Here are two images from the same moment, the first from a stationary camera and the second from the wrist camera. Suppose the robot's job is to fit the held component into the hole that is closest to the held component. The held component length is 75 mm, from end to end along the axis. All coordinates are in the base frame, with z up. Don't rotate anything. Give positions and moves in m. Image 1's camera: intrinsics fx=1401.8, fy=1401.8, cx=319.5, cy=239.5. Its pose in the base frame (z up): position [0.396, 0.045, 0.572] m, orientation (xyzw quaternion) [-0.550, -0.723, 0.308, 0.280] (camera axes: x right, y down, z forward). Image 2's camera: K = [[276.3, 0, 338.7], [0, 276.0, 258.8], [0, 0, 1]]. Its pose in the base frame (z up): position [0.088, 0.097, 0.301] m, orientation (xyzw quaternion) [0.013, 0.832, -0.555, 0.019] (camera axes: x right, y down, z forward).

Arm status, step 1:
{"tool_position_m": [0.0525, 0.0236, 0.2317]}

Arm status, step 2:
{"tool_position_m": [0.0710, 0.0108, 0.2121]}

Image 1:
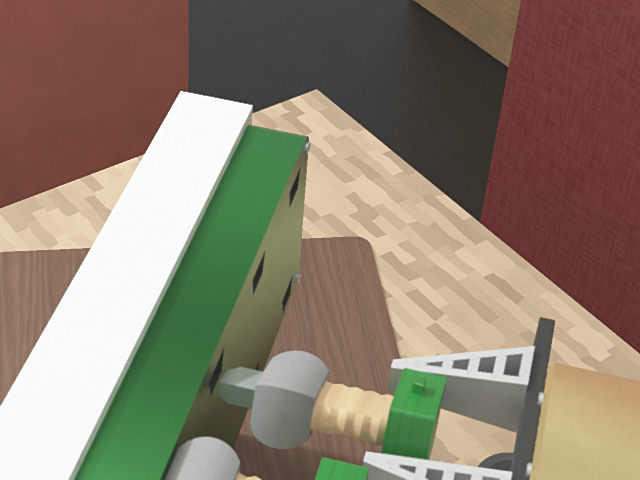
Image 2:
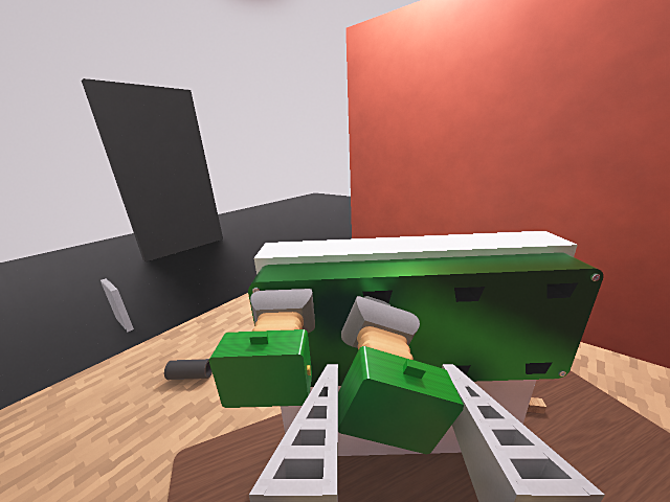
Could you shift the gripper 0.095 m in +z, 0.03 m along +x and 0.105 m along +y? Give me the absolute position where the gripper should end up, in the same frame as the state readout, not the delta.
[0.1010, 0.1158, 0.3071]
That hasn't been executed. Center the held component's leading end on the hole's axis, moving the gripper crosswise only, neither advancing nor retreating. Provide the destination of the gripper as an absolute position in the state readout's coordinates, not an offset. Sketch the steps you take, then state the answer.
Now at [0.0710, 0.0108, 0.2121]
Move by [-0.0024, 0.0000, 0.0013]
x: 0.0710 - 0.0024 = 0.0686
y: 0.0108 + 0.0000 = 0.0108
z: 0.2121 + 0.0013 = 0.2134
=> [0.0686, 0.0108, 0.2134]
